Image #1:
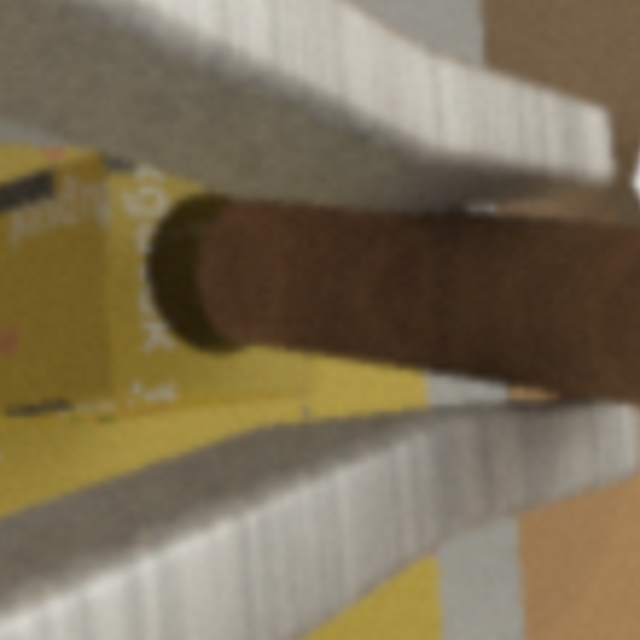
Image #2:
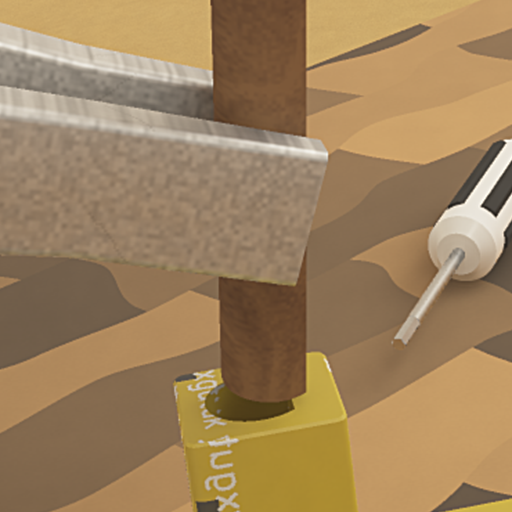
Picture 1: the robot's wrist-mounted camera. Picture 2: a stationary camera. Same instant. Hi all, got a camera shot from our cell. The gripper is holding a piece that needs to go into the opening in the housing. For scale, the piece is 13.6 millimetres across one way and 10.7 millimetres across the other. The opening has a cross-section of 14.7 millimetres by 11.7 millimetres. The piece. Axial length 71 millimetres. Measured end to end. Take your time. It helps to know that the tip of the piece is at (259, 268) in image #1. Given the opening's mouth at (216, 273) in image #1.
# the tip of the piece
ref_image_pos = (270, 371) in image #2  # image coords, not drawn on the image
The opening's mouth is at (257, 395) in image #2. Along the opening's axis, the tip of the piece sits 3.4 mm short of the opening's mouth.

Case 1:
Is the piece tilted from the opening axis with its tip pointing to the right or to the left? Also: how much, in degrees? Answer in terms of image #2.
5° left

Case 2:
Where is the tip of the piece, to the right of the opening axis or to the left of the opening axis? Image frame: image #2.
right

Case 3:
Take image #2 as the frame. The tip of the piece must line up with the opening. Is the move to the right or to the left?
left

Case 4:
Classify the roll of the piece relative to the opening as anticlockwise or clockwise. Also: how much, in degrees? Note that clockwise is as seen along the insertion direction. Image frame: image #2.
2° anticlockwise

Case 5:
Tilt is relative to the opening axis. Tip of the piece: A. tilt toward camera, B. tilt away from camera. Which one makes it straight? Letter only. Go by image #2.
A

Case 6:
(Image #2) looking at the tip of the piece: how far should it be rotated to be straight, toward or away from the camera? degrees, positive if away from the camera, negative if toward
-11°

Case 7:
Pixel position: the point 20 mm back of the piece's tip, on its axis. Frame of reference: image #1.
(412, 287)

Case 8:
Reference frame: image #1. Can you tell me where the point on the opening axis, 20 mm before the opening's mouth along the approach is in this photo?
(350, 242)

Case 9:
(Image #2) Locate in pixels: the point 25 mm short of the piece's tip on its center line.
(269, 219)

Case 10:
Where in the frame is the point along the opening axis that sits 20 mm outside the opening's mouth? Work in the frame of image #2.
(239, 264)

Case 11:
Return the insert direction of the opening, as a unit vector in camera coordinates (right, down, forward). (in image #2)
[0.08, 0.93, 0.35]

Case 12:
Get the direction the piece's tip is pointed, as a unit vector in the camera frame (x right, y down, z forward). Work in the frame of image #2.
[-0.05, 0.86, 0.51]

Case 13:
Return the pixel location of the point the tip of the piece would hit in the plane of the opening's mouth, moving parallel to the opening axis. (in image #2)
(273, 393)

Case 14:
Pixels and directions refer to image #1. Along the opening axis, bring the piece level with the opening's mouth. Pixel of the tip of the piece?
(238, 273)

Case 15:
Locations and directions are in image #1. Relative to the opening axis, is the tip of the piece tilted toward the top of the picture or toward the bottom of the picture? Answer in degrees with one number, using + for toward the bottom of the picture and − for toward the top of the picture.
-12

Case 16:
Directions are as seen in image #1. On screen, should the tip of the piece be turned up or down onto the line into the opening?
down
